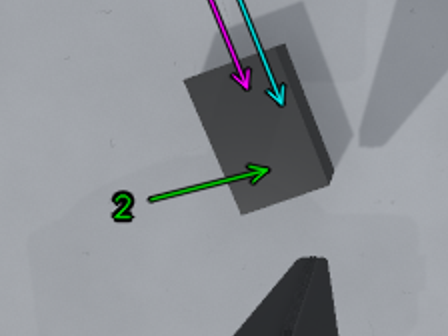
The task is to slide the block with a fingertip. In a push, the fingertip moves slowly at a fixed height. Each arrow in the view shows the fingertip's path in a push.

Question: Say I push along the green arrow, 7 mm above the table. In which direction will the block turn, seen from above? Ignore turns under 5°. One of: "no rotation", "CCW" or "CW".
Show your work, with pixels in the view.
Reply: The push goes from [150, 199] to [266, 170].
In the view, it goes mostly right.
The center of mass is at [263, 128].
The push's line passes below the center of mass.
Pushing right, below the center of mass, turns it counterclockwise.
Answer: CCW
